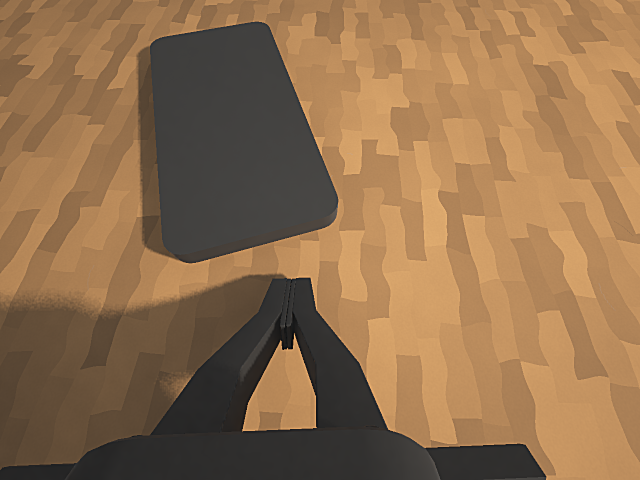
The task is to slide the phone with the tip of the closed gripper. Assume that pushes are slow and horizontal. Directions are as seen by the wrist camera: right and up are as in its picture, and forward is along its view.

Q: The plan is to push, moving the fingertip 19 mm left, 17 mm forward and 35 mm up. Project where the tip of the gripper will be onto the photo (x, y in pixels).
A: [253, 204]

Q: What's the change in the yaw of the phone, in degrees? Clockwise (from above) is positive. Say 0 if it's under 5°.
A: 0

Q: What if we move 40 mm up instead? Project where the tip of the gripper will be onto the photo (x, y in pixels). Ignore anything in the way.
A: [292, 187]

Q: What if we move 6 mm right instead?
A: [308, 288]

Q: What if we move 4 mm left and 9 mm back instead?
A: [278, 293]

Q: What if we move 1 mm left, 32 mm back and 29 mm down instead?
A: [278, 412]
